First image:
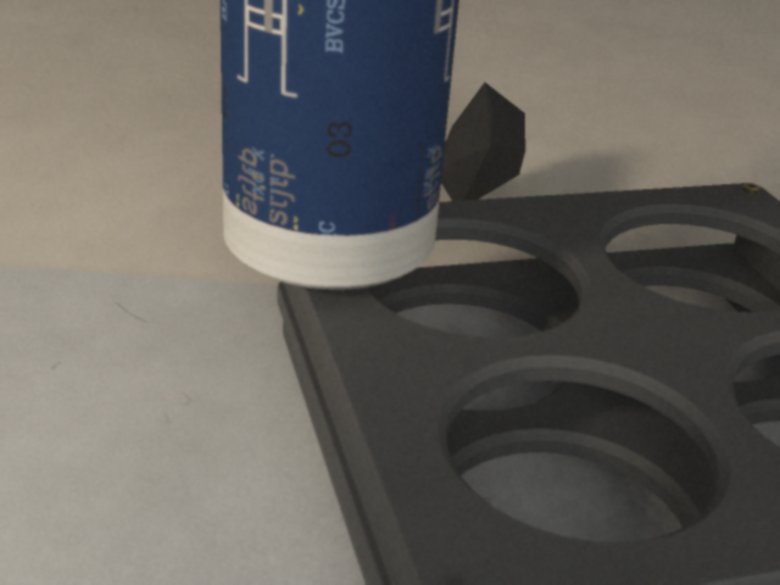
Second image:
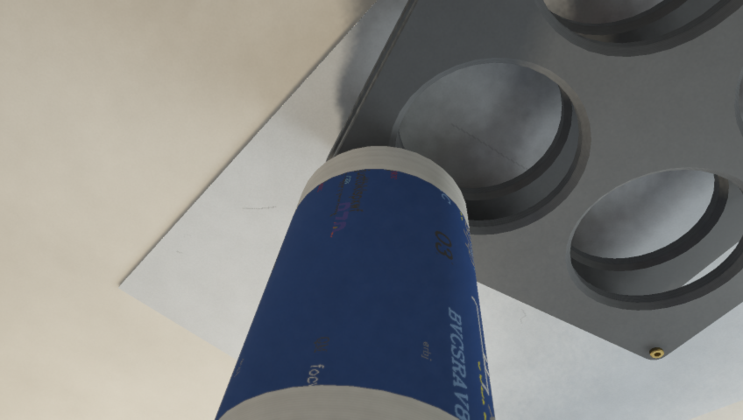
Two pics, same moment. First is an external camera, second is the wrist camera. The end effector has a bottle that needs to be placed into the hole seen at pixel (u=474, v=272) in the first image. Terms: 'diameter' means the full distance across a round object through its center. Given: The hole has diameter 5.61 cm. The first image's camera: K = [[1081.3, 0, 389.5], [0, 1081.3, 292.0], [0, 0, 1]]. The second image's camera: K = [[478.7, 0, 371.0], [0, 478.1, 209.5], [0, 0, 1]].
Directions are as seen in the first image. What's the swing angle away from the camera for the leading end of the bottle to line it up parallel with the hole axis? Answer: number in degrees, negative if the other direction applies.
0

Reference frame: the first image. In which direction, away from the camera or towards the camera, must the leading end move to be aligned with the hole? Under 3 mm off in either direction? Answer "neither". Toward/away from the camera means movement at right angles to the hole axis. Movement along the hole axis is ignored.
towards
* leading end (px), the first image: (329, 238)
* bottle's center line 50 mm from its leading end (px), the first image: (337, 53)
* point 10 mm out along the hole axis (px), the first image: (478, 238)
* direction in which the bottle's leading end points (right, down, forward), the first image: [-0.07, 0.85, 0.52]
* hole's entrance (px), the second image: (486, 156)
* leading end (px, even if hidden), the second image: (382, 218)
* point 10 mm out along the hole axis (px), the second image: (490, 173)
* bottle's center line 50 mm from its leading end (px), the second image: (368, 335)
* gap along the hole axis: 3.0 mm
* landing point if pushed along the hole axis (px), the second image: (383, 212)
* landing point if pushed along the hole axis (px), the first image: (329, 248)
